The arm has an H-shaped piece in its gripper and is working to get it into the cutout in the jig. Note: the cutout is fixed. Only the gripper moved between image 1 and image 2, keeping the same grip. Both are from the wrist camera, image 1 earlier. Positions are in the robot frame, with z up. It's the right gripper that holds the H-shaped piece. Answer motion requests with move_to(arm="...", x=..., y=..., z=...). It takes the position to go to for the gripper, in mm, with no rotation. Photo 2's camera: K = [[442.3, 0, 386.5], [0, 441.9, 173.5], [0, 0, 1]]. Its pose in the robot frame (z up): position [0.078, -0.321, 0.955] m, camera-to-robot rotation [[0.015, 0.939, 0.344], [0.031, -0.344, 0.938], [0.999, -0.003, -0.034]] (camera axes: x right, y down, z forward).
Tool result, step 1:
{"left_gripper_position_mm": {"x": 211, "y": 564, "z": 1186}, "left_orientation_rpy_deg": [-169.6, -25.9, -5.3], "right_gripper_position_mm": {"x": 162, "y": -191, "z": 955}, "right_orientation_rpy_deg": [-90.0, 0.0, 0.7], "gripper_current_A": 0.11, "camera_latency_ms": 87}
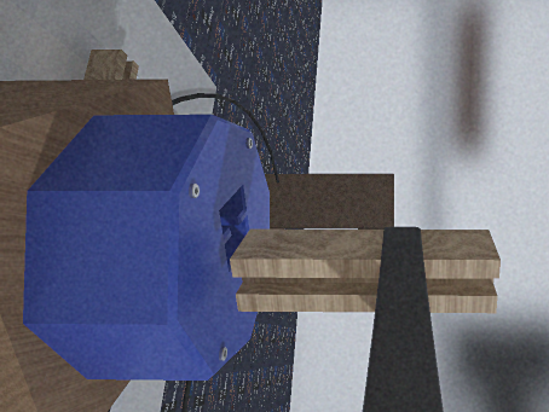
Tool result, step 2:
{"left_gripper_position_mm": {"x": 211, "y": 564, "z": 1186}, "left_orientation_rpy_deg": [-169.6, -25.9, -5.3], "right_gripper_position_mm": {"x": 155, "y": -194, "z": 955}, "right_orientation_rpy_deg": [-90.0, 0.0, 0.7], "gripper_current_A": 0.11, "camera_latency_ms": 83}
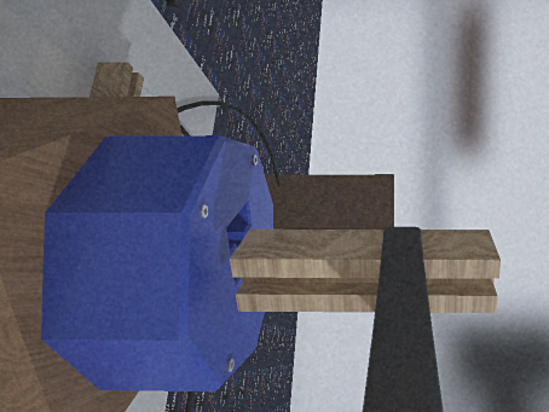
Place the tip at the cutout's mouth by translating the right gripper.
move_to(arm="right", x=156, y=-174, z=947)
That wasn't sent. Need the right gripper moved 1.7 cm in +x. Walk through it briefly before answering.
Now at {"x": 155, "y": -194, "z": 955}
Move by {"x": 17, "y": 0, "z": 0}
x: 155 + 17 = 172
y: -194 + 0 = -194
z: 955 + 0 = 955
=> move_to(arm="right", x=172, y=-194, z=955)
